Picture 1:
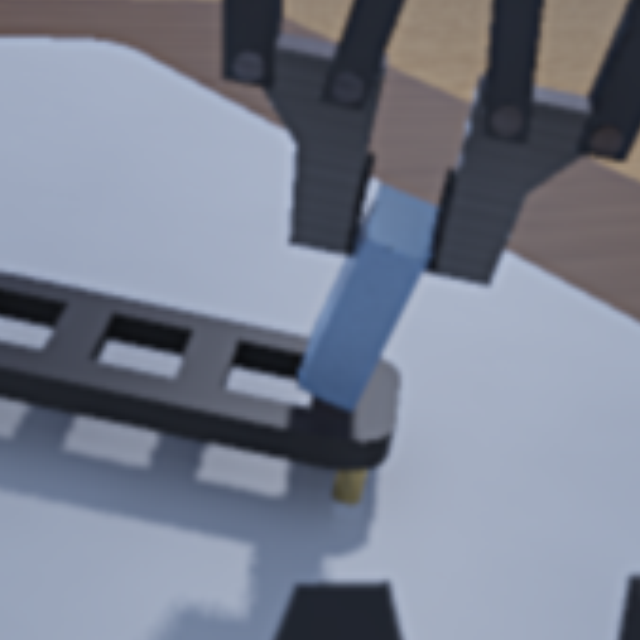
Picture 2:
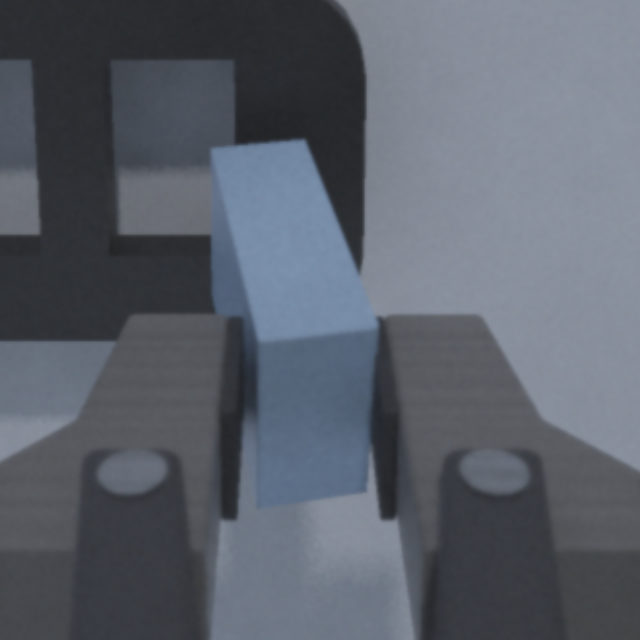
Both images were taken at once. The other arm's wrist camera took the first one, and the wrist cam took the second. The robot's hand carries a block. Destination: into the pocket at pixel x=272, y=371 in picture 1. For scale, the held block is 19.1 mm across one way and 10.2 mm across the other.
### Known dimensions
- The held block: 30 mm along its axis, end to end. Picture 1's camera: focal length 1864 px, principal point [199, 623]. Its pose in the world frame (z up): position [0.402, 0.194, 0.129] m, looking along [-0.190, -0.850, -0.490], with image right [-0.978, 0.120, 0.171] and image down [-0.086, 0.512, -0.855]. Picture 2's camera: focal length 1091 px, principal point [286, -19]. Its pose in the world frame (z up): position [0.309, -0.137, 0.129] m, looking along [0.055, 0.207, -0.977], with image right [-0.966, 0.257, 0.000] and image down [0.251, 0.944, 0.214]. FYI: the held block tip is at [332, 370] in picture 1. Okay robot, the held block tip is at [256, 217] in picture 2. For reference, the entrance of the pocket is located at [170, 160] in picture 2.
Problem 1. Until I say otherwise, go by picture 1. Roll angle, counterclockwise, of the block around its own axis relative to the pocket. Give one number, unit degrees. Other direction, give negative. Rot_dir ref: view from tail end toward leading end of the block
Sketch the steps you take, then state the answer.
Across its leading end, its midline runs from [304, 358] to [360, 381]
Matched to the pocket, that would run from [304, 358] to [360, 381]
So it's rolled about 0°
=> 0
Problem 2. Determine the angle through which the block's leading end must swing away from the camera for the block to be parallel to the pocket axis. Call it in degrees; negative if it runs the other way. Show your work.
If it were straight, the block would be seen about 69° from end-on
It's seen about 58° from end-on
Its tail end leans 69 - 58 = 11° toward the camera, so its leading end points away from the camera
=> -11
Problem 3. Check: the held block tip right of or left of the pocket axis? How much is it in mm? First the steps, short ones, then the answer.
Leading end at [332, 370], pocket at [272, 371]
Gap along the axis ≈ 4.4 mm
Pushed straight in, it lands at [326, 394]
Its miss has a component of 58.3 px right
Scale that way ≈ 5.92 px/mm
Offset = 58.3 / 5.92 = 9.8 mm
=> 9.8 mm right
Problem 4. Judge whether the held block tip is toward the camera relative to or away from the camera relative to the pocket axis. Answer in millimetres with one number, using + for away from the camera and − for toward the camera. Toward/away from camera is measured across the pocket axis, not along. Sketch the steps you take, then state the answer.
Picture 1: leading end at [332, 370], pocket at [272, 371]
Picture 2: leading end at [256, 217], pocket at [170, 160]
Let g be the gap along the axis, d the offset away from picture 1's camera, and s the offset to the right in picture 1
s ≈ 9.8 mm
In picture 1 it looks 2.2 mm out along the axis: 0.93 g + 0.36 d - 0.01 s = 2.2
In picture 2 it looks 3.6 mm out along the axis: 0.38 g - 0.89 d - 0.26 s = 3.6
Solving: g = 4.4 mm, d = -5.0 mm
=> -5.0
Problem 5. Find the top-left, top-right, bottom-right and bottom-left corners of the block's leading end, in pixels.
[312, 329], [367, 352], [353, 412], [295, 389]
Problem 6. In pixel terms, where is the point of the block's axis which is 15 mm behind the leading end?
[367, 297]
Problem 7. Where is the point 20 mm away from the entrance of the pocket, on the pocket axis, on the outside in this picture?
[295, 259]
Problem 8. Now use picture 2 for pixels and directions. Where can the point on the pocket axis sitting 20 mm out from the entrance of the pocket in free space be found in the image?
[148, 238]
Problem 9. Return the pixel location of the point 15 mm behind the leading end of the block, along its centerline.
[283, 307]
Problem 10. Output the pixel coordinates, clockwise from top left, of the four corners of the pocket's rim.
[102, 60], [233, 60], [236, 256], [109, 256]
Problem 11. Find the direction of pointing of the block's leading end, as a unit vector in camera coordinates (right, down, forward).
[-0.19, -0.40, 0.90]
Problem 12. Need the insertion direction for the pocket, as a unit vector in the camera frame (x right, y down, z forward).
[0.00, -0.21, 0.98]
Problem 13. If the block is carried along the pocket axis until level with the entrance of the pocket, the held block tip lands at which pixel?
[257, 200]
